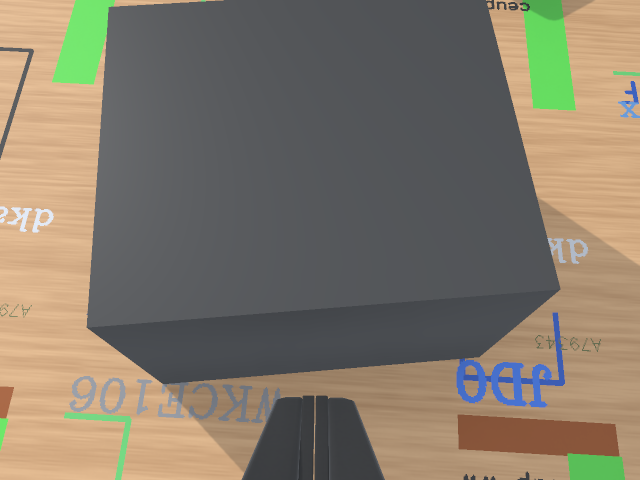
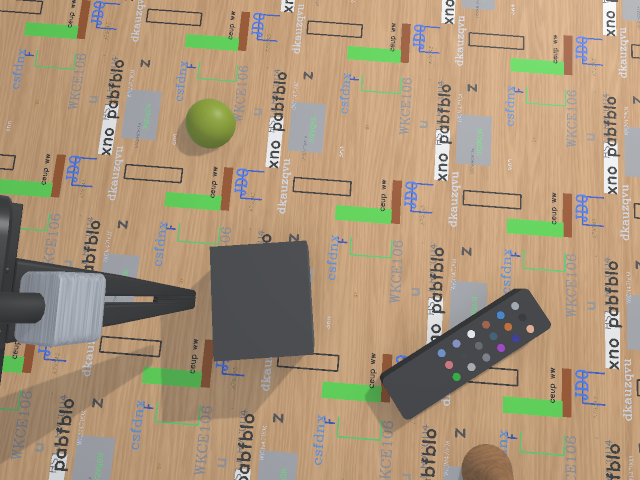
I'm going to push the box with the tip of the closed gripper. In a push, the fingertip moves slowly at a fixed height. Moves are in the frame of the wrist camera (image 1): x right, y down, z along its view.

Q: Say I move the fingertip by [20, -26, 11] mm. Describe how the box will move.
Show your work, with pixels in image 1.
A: The push goes from [315, 409] to [410, 273].
In image 1, it goes mostly up.
The center of mass is at [311, 198]. Projected to the push's height, it's at [311, 157].
The push's line passes right of the center of mass.
Pushing up, right of the center of mass, turns it counterclockwise.
Answer: It slides, and turns counterclockwise by about 10° (seen from above).

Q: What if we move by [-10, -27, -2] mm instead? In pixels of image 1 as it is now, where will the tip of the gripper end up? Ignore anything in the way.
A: [263, 270]

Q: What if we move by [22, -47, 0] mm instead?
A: [430, 166]

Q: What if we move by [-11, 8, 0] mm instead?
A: [259, 448]

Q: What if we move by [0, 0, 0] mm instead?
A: [315, 409]
